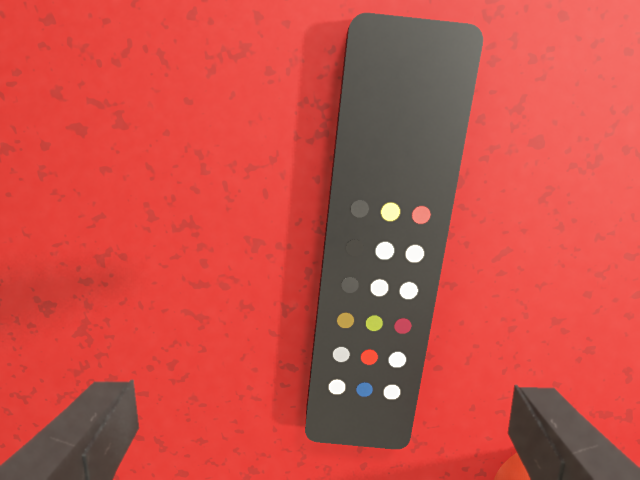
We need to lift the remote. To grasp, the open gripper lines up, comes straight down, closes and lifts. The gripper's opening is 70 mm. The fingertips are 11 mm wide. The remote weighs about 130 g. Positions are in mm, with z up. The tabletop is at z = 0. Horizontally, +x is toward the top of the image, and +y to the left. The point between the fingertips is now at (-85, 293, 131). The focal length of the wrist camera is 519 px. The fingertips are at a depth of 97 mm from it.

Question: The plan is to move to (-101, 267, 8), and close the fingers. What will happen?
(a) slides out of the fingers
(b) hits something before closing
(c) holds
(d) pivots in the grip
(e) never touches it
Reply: c

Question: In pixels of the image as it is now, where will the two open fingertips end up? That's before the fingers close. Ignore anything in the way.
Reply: (304, 260) and (469, 262)

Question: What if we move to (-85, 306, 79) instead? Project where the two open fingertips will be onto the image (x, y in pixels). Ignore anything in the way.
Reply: (156, 291) and (402, 294)

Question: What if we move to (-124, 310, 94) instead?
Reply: (137, 444) and (388, 448)

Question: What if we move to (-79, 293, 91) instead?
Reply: (188, 290) and (460, 293)
